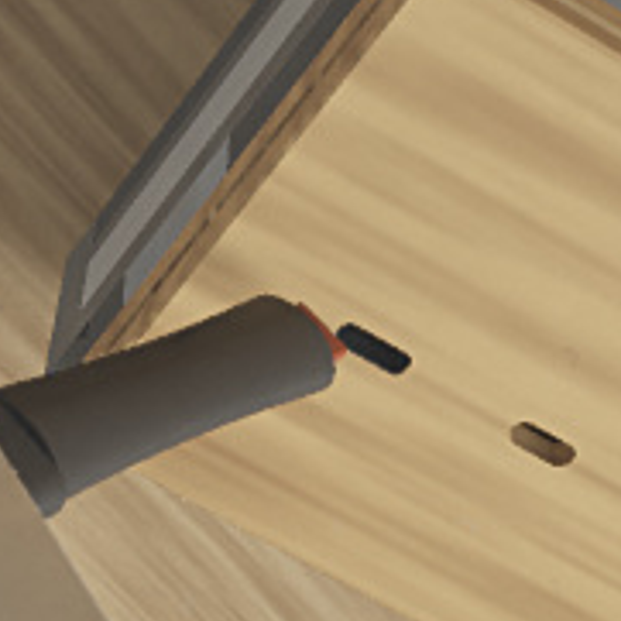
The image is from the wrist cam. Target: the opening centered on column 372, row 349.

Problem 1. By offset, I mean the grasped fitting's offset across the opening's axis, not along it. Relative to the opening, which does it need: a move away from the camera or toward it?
away
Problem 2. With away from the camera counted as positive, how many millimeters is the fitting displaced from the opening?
-4.1 mm
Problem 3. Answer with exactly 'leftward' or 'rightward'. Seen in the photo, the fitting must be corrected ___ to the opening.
rightward
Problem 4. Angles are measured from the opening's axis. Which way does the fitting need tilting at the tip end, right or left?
Left
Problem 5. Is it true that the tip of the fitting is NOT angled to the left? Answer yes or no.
yes
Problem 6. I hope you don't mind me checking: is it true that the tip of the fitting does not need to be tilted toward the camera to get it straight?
No
